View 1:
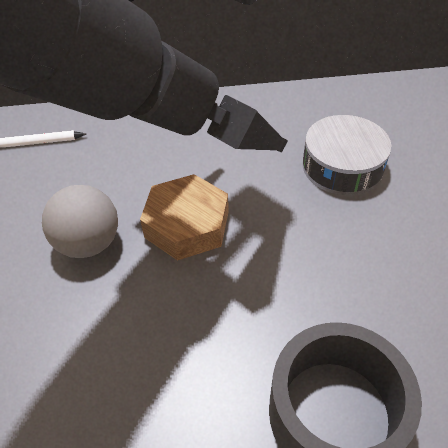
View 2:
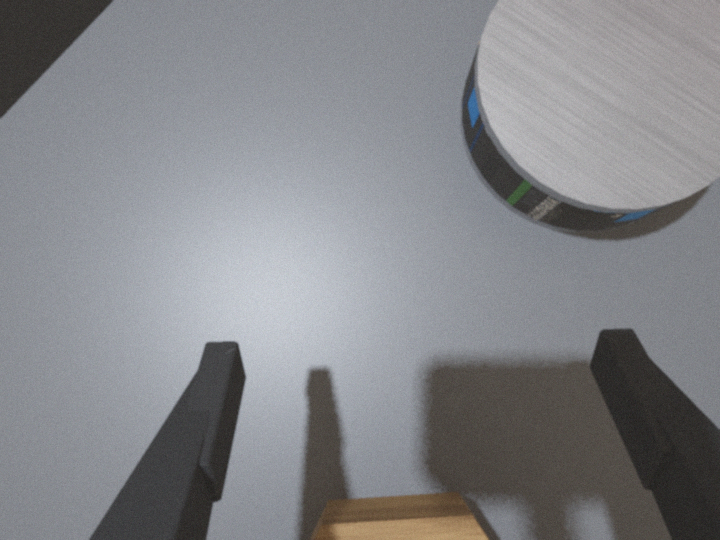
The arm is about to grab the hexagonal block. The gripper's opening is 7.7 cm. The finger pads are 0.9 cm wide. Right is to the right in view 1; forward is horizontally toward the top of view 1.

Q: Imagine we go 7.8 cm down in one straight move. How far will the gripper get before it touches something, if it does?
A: About 6.7 cm
